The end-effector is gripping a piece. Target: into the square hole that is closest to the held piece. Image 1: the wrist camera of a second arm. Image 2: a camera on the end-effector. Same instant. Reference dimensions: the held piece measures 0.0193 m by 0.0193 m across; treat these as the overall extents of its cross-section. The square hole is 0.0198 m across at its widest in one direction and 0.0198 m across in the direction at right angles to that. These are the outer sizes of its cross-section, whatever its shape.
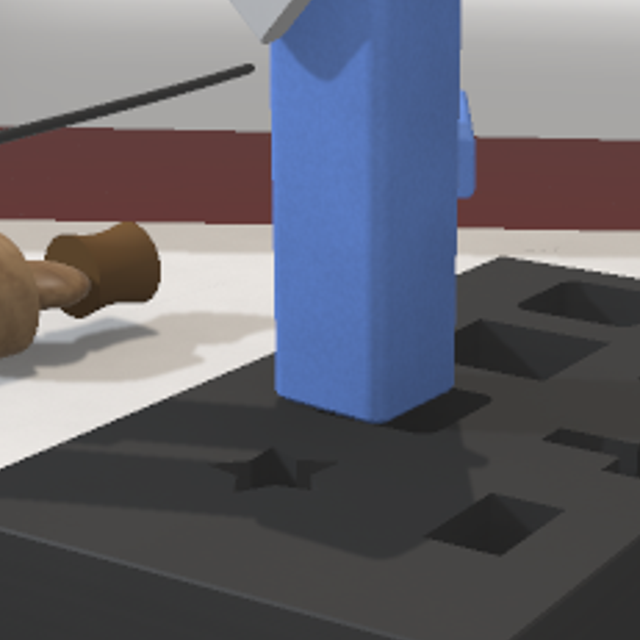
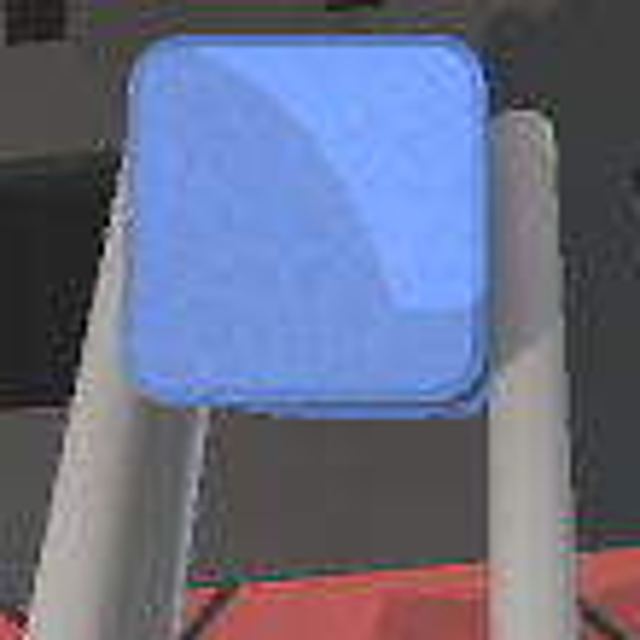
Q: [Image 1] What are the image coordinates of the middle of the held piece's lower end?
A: (365, 392)
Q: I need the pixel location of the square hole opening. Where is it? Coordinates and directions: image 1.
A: (404, 403)
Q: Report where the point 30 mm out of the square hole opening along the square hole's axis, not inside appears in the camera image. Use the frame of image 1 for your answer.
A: (407, 192)
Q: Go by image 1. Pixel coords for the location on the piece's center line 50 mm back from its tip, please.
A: (366, 34)
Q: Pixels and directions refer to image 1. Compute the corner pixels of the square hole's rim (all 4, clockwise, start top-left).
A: (305, 409), (381, 373), (500, 397), (429, 436)
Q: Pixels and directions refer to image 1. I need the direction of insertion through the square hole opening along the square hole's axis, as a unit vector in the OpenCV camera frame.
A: [-0.04, 0.94, 0.34]
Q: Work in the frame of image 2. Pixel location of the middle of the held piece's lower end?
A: (385, 310)
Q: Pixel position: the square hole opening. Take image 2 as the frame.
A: (374, 247)
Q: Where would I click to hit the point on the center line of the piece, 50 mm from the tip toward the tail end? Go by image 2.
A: (353, 272)
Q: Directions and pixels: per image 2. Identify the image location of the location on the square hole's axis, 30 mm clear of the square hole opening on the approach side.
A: (341, 225)
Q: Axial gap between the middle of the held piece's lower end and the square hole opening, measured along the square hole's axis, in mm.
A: 1 mm
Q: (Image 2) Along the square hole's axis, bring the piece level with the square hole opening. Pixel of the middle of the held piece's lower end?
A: (386, 311)
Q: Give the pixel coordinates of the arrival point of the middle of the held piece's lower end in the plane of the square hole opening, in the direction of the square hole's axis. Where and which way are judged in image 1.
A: (365, 397)
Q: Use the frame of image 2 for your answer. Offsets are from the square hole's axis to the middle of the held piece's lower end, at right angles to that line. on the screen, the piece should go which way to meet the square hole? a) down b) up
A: b
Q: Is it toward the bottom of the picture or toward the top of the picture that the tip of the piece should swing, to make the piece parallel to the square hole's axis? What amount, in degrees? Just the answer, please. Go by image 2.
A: Up, 1°
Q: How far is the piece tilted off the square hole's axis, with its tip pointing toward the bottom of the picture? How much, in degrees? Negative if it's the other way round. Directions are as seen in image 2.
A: 1
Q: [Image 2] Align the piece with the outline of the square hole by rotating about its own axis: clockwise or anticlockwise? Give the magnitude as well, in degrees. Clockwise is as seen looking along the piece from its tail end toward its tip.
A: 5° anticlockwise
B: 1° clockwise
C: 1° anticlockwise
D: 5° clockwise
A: A
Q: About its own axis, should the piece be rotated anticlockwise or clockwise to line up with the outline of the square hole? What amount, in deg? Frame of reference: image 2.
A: Anticlockwise, 5°
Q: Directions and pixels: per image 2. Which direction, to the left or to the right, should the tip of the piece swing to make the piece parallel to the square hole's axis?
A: Right
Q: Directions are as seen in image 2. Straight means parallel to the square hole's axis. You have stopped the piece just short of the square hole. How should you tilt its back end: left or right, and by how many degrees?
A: Left, 2°
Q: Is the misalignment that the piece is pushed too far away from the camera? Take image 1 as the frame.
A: Yes
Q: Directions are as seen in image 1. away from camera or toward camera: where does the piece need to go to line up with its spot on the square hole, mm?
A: toward camera, 3 mm
